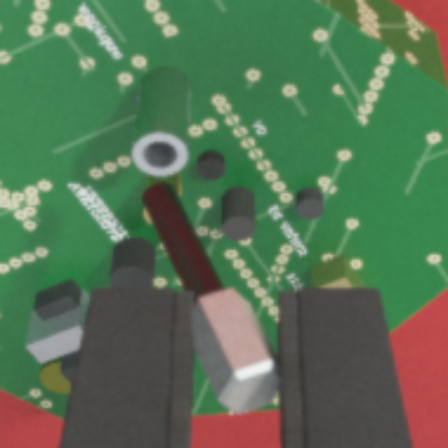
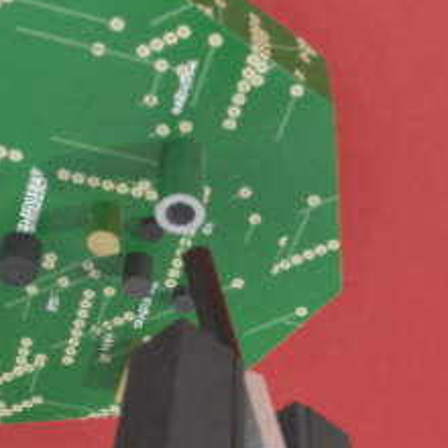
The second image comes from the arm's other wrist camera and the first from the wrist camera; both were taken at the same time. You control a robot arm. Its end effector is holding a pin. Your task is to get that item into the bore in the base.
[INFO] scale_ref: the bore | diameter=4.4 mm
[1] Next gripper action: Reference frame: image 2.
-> Tilt the pin's tail end 14.4° left and 16.2° toward the camera, pivoting on its tip. Shift the pin 2 mm left and 2 mm away from the camera. Then push it straight in.
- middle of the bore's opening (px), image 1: (160, 154)
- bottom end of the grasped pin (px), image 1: (158, 195)
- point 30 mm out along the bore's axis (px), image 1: (146, 342)
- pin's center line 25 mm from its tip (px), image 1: (237, 356)
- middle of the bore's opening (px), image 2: (180, 214)
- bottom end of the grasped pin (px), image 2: (195, 254)
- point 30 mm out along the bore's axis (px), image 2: (175, 375)
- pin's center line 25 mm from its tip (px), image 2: (246, 431)
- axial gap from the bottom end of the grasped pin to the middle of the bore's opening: 11 mm
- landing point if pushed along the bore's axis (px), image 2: (196, 204)
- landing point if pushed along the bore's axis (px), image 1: (162, 136)
